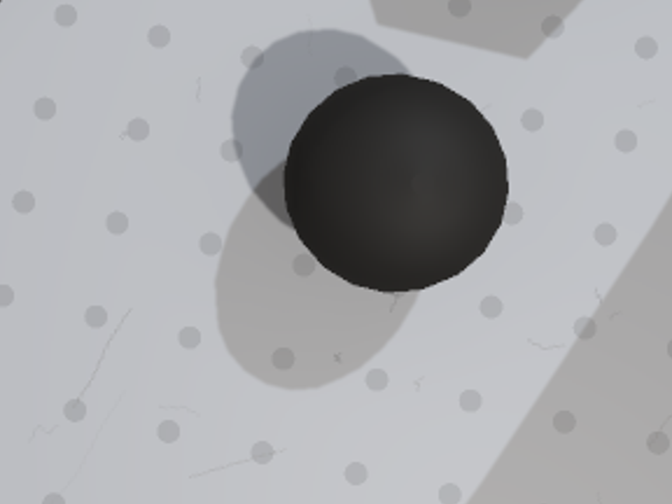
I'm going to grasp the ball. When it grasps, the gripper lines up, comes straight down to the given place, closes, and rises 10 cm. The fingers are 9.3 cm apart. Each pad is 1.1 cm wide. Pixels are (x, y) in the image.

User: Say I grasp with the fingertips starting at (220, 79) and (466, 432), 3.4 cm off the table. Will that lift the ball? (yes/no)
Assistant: no
